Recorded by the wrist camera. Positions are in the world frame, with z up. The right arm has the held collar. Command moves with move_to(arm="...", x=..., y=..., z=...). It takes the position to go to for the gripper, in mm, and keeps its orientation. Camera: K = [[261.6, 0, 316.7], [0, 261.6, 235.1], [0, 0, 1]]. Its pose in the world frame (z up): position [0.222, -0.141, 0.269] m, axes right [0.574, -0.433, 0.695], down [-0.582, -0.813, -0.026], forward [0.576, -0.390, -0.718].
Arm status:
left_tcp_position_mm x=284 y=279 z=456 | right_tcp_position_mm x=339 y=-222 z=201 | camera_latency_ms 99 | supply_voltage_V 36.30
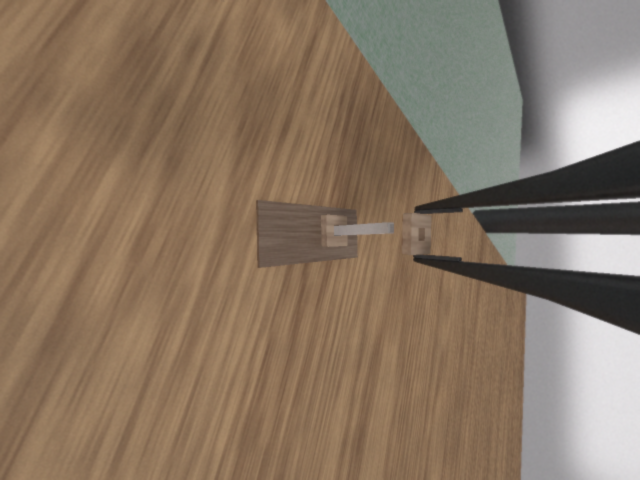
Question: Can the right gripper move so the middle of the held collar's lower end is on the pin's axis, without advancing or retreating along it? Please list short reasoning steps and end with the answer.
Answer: Now at x=339 y=-222 z=201
Move by x=1 y=4 z=0
x: 339 + 1 = 340
y: -222 + 4 = -218
z: 201 + 0 = 201
Answer: move_to(arm="right", x=340, y=-218, z=201)
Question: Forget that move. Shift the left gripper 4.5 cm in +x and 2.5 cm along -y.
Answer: move_to(arm="left", x=329, y=254, z=456)
